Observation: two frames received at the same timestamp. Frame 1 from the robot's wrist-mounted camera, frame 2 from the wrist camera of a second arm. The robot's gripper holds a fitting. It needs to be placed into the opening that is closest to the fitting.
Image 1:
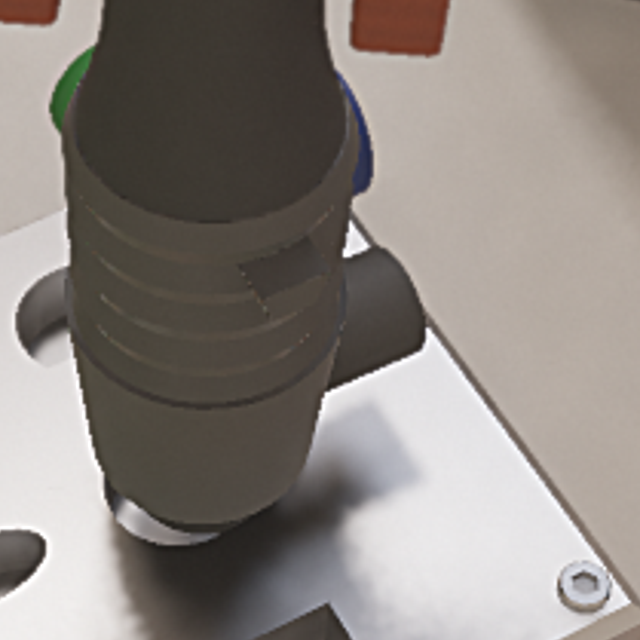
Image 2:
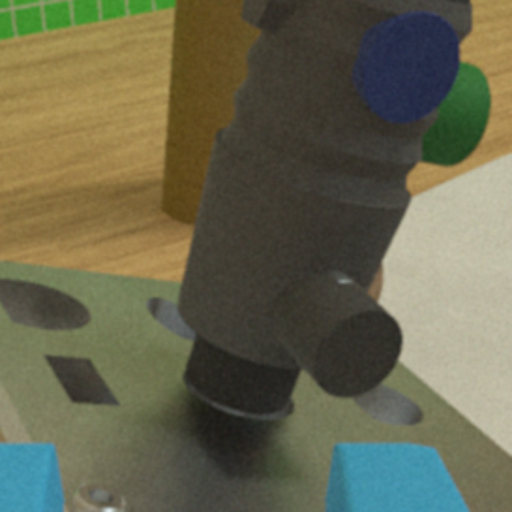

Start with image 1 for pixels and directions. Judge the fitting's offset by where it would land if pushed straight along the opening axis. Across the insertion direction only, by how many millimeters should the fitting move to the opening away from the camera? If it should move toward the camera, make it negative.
+0.9 mm

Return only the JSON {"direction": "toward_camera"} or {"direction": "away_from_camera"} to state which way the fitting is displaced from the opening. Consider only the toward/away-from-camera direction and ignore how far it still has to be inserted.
{"direction": "toward_camera"}

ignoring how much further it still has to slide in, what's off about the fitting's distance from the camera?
it's too close

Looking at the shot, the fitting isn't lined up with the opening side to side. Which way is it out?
Right

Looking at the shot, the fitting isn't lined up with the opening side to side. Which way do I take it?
Left

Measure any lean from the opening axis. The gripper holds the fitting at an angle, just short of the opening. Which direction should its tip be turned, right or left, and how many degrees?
Right, 3 degrees

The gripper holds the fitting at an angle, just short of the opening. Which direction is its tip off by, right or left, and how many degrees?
Left, 3 degrees

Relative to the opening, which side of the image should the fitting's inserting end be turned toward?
Right
